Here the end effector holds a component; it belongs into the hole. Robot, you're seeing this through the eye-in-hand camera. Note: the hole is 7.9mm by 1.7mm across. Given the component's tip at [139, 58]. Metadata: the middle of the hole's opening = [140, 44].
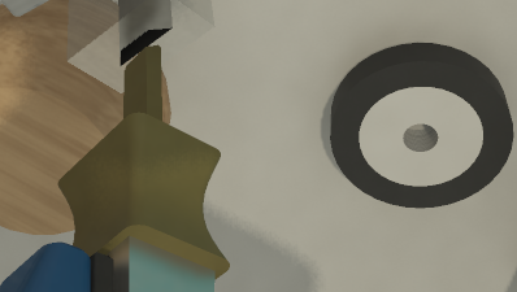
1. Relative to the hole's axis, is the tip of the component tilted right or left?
Right
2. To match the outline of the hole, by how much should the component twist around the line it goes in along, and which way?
Clockwise, 7.8°.
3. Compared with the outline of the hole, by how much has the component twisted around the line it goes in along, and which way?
Anticlockwise, 7.8°.
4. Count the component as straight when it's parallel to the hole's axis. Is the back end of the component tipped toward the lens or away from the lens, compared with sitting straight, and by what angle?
Toward the lens, 2.9°
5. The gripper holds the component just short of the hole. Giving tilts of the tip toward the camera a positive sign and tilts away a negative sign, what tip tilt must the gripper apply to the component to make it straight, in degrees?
+2.9°
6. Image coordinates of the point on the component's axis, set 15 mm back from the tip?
[138, 171]
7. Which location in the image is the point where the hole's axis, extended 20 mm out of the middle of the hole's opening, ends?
[147, 203]
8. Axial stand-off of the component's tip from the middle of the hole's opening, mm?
2.1 mm
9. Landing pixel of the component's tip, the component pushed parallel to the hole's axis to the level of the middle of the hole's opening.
[138, 43]
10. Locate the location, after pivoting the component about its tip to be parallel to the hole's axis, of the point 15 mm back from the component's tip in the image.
[144, 176]
